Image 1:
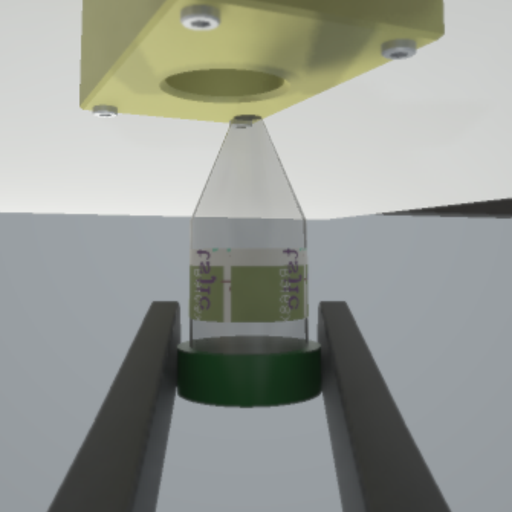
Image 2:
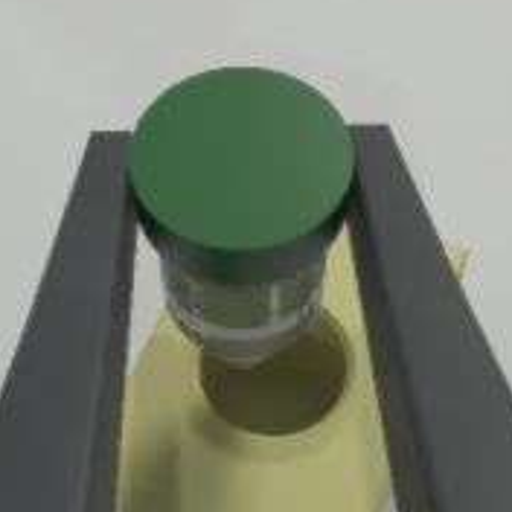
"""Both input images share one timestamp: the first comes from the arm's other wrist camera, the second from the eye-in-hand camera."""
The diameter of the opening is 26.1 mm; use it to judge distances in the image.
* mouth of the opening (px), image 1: (225, 87)
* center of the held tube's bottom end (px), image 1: (247, 117)
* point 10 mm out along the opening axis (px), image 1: (224, 132)
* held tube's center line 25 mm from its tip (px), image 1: (248, 233)
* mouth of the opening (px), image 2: (273, 362)
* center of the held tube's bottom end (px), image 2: (244, 351)
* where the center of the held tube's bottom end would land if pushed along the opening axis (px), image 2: (245, 368)
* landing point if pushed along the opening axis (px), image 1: (247, 86)

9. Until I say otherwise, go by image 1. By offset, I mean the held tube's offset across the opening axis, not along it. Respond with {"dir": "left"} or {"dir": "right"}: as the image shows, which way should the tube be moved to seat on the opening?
{"dir": "left"}

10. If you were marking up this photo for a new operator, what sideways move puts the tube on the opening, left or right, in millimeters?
Left, 5 mm

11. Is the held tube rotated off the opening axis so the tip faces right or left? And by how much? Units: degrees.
0°

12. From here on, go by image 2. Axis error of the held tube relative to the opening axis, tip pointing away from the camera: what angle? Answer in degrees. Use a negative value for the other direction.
-1

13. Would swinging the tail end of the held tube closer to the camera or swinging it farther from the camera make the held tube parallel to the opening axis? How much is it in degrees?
1° closer
